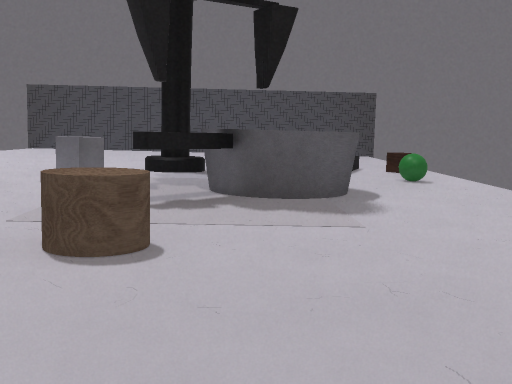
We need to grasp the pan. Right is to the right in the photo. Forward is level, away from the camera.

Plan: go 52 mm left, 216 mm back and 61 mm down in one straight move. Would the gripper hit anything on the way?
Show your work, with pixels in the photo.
Path of the gripper's tip: (214, 85) to (92, 159)
Height above the table: 105 mm to 44 mm
Nothing is in the way.
Answer: No.
